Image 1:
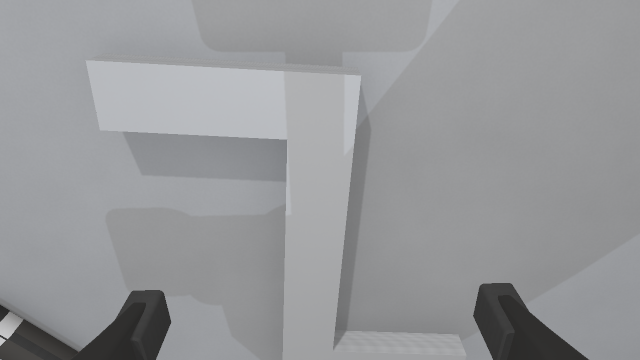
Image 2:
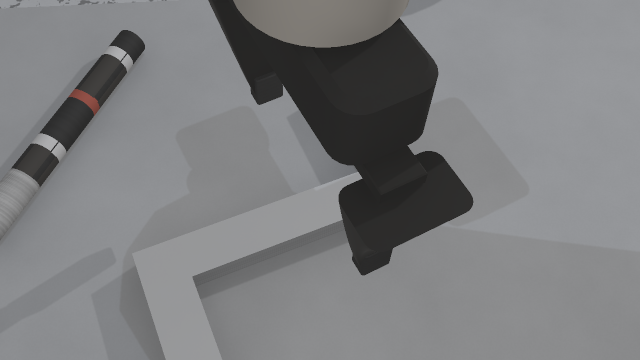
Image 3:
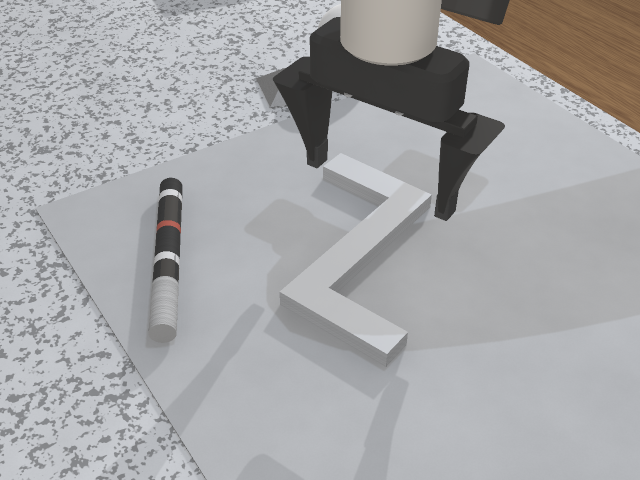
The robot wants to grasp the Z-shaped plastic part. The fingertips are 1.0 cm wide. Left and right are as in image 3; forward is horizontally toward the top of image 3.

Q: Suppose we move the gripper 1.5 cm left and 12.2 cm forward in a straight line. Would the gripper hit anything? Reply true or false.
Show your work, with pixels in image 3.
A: Path of the gripper's tip: (378, 186) to (350, 86)
Height above the table: 4.7 cm to 4.7 cm
Nothing is in the way.
Answer: false
